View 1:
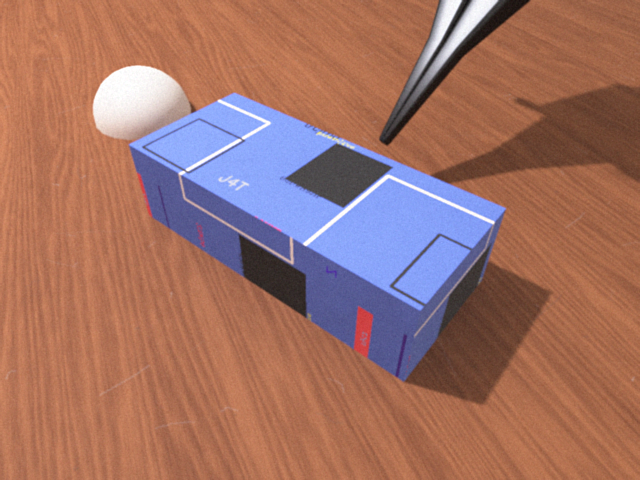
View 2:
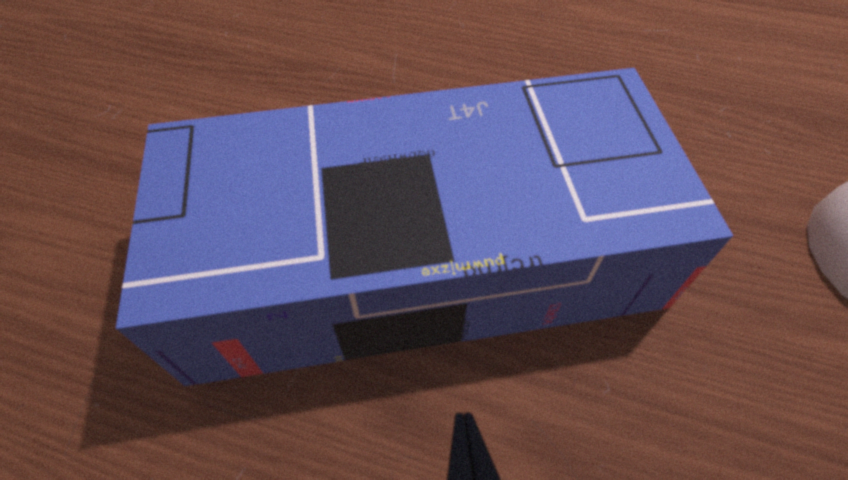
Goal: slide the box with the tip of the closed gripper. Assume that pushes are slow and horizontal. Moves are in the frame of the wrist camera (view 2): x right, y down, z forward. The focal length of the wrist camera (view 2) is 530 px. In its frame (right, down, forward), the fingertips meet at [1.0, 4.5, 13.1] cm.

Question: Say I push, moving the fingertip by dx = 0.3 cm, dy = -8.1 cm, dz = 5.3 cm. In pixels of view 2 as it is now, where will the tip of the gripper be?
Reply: [459, 135]

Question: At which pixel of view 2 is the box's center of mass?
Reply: [419, 219]

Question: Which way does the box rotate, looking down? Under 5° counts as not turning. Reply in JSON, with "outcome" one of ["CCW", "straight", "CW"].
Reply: {"outcome": "CCW"}
